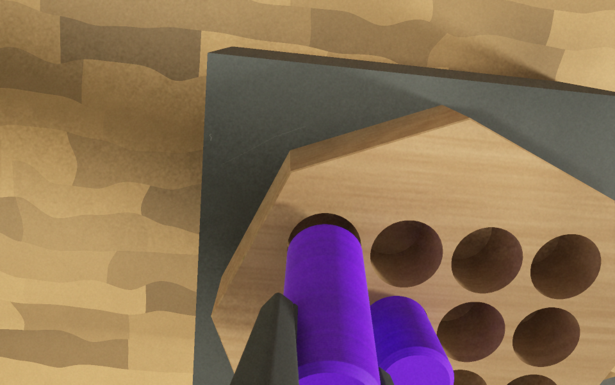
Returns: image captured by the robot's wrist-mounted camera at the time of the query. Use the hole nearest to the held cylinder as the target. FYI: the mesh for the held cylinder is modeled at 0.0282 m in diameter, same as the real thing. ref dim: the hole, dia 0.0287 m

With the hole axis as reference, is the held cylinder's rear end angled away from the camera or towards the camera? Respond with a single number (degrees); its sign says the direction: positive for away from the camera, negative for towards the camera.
+10

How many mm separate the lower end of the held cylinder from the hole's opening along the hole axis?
4.7 mm

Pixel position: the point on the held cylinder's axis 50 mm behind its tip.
[327, 354]

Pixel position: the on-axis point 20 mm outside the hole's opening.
[328, 271]

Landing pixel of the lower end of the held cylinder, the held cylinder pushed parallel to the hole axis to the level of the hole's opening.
[323, 248]

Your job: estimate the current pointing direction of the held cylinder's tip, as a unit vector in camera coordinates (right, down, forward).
[0.01, -0.47, 0.88]

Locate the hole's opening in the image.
[324, 247]

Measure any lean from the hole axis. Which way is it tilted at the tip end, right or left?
right

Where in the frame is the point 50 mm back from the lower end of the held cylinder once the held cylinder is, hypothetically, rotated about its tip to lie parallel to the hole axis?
[337, 327]

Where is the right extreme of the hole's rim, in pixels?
[360, 241]

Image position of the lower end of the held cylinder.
[324, 253]
